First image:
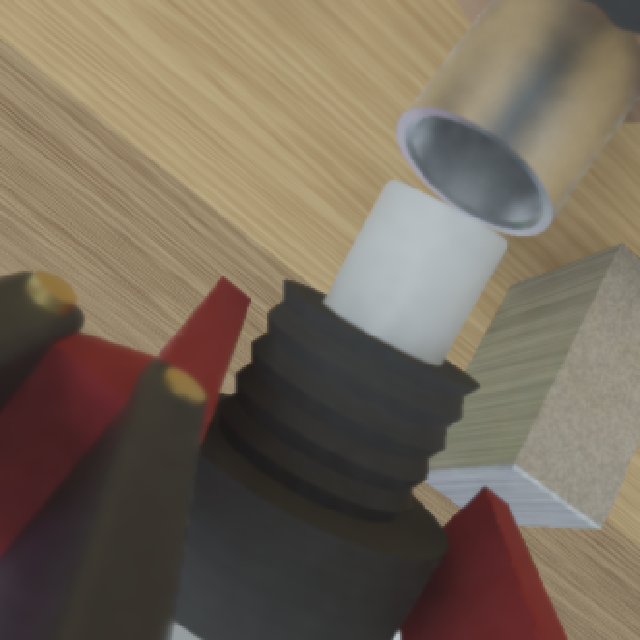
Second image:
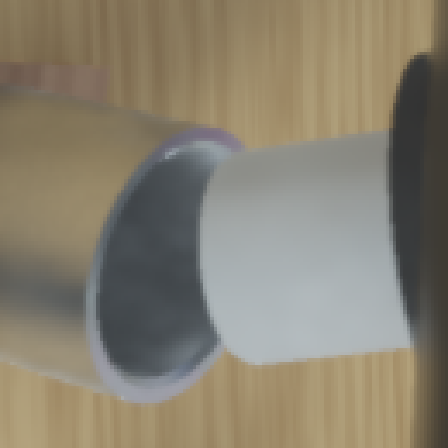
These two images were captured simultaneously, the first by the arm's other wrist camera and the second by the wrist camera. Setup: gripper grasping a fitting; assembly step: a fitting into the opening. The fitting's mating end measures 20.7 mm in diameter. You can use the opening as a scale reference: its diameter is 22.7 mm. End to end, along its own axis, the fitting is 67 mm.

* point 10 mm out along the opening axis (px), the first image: (434, 226)
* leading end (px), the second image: (243, 257)
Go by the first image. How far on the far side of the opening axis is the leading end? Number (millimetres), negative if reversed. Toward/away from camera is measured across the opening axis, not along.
2.6
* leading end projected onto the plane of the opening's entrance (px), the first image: (469, 182)
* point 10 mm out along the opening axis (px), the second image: (265, 285)
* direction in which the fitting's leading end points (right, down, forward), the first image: [0.47, -0.87, -0.17]
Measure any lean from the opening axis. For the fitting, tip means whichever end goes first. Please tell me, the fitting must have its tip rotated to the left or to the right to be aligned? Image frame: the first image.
To the right.
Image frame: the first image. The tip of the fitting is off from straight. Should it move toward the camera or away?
away
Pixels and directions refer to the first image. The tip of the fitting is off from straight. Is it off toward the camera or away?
toward
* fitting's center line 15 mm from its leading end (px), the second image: (388, 238)
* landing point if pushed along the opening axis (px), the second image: (197, 245)
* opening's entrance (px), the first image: (472, 175)
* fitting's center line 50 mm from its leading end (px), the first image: (296, 490)
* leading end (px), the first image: (448, 210)
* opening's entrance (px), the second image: (182, 263)
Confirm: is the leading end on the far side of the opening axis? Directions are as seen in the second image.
yes
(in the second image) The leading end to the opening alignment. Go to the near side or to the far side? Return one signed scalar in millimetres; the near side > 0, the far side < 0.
1.6
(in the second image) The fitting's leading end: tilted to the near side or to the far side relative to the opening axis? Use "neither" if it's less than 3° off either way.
near side
